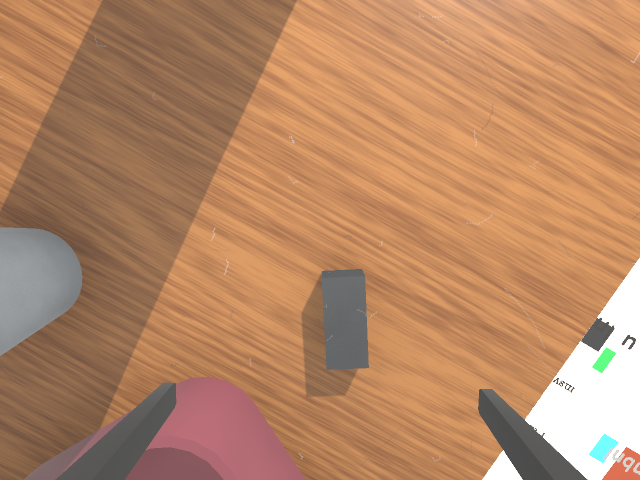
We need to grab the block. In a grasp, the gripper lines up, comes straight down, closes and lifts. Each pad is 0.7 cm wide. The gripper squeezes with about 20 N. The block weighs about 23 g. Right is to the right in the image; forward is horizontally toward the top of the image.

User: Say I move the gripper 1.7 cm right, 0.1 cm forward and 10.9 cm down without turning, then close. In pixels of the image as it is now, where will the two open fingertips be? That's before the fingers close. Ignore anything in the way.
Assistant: (284, 291) and (434, 293)

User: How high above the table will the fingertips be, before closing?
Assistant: 2.7 cm

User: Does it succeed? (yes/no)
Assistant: no
